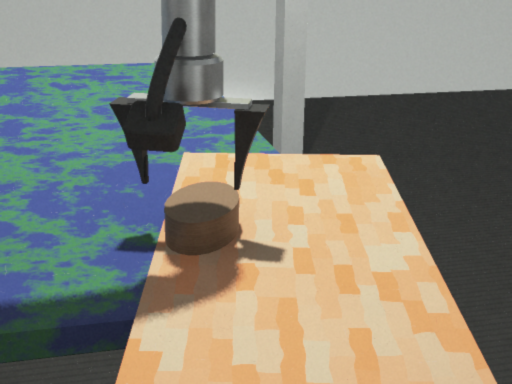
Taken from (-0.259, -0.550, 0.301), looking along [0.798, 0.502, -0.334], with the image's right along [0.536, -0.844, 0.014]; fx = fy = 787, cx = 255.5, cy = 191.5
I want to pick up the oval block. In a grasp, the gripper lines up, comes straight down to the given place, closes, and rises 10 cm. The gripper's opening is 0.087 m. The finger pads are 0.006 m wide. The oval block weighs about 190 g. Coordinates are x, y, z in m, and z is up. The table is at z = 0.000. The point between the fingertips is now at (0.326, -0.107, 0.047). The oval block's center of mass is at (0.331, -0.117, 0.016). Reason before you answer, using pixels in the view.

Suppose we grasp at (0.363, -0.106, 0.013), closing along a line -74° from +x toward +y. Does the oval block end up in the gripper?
Open fingertips: (173, 202) and (252, 212)
Their height above the table: 0.013 m
Way in: clear.
The fingers overlap it by 0.019 m from their tips.
Width at the pads: 0.059 m
Once gripped, the pads press on it about 20° from head-on.
Weight: about 190 g
Center of mass: (202, 215), 0.034 m horizontally from the middle of where it's gripped
The pads can hold that.
Answer: Yes.
